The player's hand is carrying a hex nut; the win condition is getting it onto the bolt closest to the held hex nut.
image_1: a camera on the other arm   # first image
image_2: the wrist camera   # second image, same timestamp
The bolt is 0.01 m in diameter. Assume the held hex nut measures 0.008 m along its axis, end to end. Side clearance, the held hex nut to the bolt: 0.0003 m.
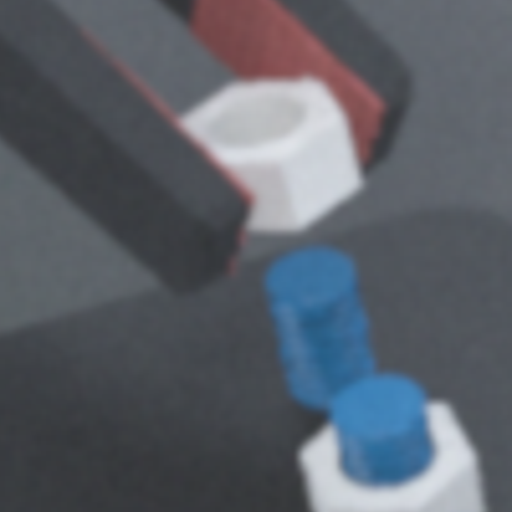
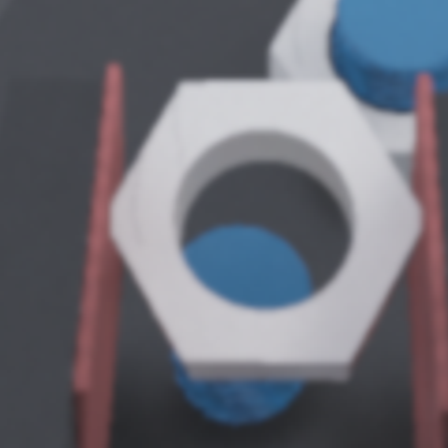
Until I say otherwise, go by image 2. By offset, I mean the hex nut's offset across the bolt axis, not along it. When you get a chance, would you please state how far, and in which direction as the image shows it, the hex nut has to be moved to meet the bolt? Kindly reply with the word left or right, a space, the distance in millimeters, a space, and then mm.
left 2 mm
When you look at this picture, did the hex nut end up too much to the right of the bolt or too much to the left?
right
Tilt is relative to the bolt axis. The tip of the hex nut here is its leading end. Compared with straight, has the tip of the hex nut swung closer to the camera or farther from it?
farther
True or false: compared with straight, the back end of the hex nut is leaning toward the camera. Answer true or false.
true
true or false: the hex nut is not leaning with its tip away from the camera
false
